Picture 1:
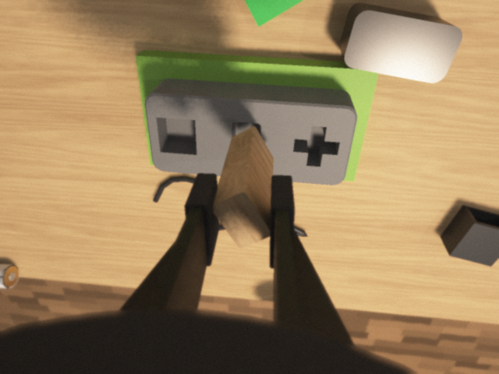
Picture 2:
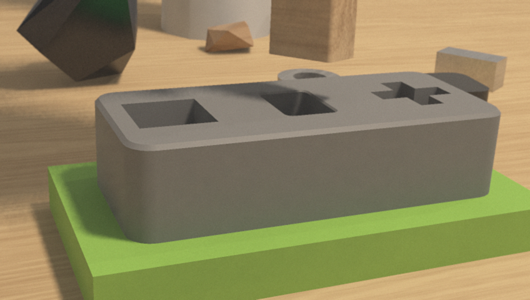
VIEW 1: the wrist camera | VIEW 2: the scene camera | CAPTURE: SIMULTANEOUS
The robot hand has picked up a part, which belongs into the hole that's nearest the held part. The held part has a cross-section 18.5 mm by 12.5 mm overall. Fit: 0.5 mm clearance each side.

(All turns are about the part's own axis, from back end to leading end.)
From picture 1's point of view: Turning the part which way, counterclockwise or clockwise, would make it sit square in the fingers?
clockwise

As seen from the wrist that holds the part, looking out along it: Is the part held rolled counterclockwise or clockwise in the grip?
counterclockwise

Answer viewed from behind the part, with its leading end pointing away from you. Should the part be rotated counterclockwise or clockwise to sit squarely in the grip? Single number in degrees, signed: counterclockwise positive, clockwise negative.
-30

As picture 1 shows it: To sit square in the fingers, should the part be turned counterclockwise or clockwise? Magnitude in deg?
30 degrees clockwise
